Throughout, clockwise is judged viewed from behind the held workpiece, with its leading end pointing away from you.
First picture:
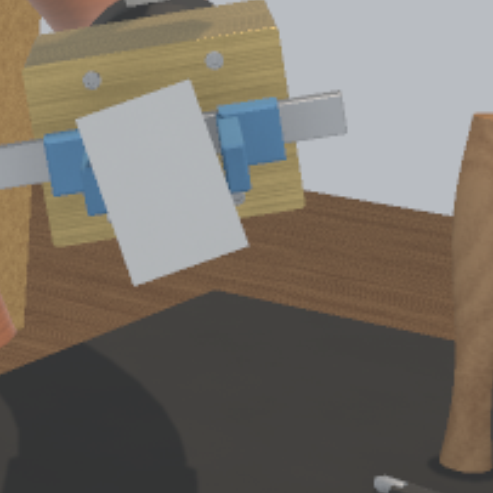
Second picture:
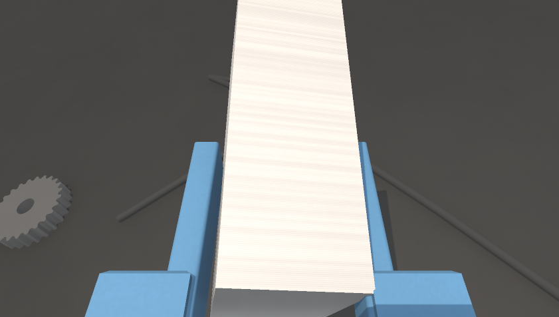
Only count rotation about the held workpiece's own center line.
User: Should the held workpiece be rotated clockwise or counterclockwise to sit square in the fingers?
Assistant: counterclockwise
